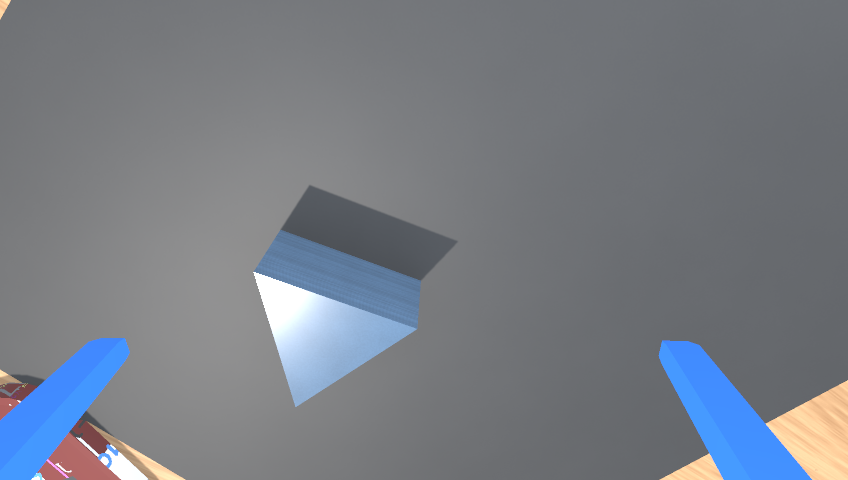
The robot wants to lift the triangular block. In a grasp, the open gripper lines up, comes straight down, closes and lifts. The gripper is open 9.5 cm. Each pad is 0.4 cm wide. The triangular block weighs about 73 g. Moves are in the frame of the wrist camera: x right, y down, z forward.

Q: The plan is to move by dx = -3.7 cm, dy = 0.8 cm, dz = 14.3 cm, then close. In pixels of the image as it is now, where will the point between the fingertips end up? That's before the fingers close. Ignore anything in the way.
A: [328, 300]

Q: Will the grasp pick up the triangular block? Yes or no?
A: Yes

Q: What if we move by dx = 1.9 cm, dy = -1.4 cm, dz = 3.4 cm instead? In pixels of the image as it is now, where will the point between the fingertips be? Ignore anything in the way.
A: [474, 260]

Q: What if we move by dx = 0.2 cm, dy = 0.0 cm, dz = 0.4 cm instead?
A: [398, 341]
